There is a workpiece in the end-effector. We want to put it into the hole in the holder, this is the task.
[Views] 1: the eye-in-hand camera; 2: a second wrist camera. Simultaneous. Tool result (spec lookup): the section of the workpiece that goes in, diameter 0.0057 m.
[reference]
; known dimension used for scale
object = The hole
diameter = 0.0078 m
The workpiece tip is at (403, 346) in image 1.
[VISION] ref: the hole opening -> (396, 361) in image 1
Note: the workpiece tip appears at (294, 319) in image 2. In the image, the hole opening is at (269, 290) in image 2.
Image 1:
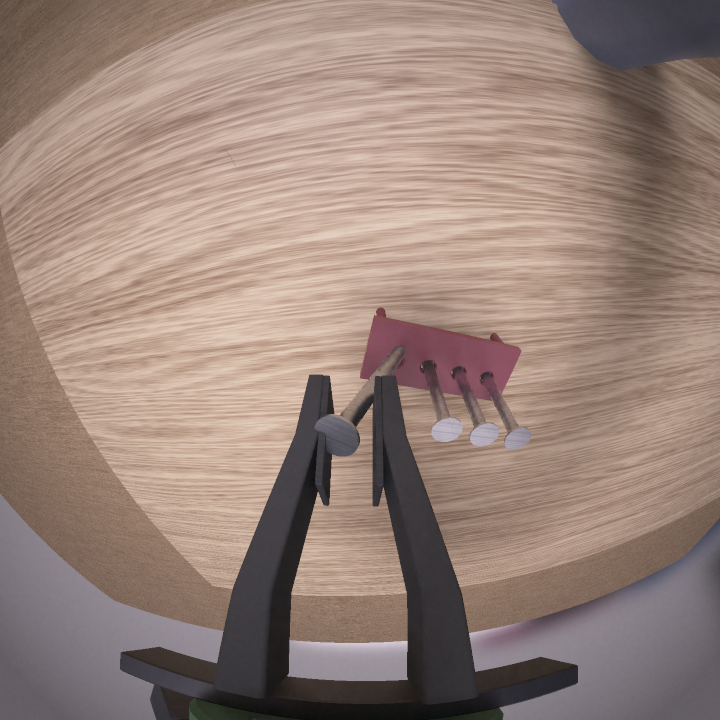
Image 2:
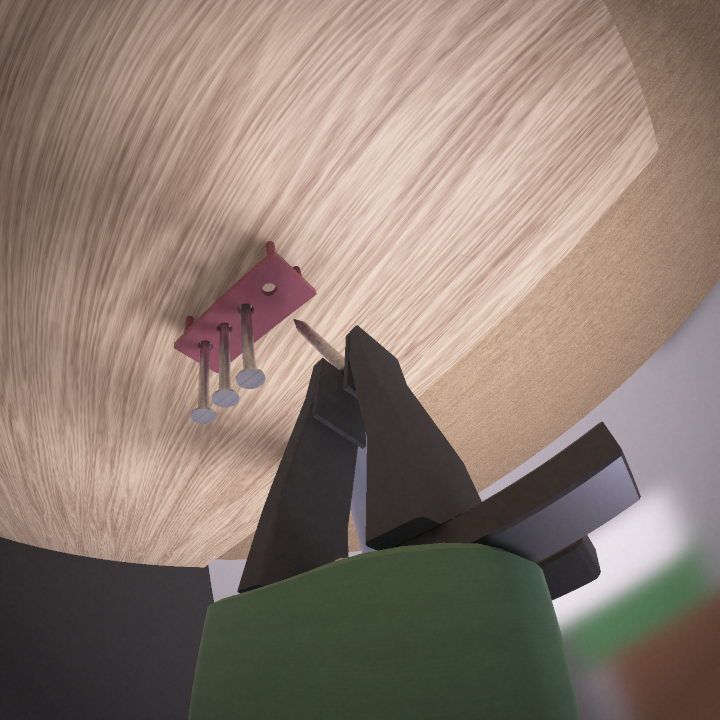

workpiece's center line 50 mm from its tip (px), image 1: (365, 397)
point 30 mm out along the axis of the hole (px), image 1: (402, 396)
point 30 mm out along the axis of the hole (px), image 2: (274, 328)
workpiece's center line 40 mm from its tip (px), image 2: (336, 359)
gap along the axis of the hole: 12.7 mm
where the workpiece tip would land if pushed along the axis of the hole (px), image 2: (290, 304)
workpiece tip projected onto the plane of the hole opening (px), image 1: (400, 333)

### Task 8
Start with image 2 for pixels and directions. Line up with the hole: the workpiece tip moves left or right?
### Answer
left

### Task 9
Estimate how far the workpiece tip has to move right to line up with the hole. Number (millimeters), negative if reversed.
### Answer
-9.8

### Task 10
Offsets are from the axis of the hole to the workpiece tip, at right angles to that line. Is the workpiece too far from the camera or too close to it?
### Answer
Too far from the camera, by 11.7 mm.

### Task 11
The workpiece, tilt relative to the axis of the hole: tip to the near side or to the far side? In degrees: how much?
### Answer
far side, 9.2°

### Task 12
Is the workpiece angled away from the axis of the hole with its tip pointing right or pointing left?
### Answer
left
